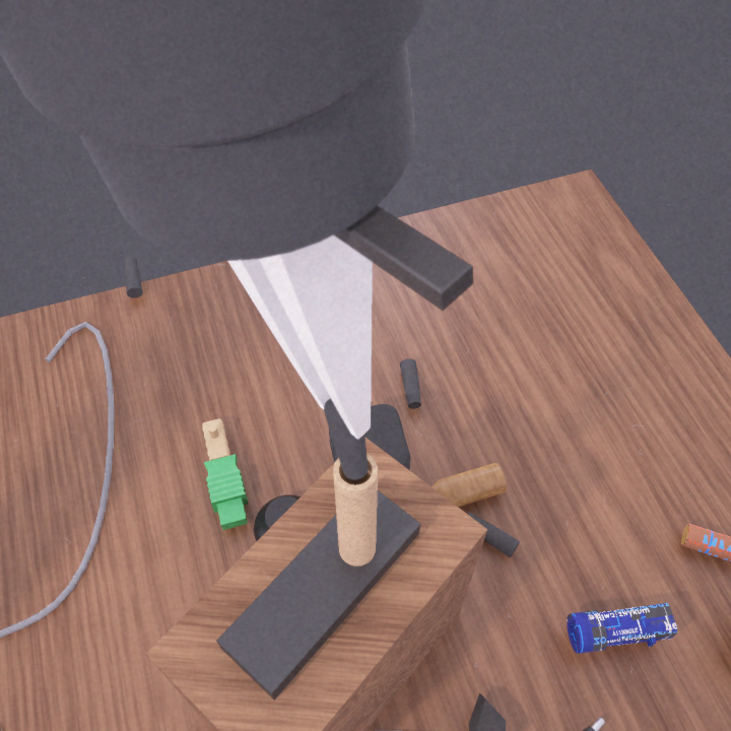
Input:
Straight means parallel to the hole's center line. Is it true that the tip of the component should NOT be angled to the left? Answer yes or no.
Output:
no
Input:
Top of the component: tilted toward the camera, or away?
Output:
Away
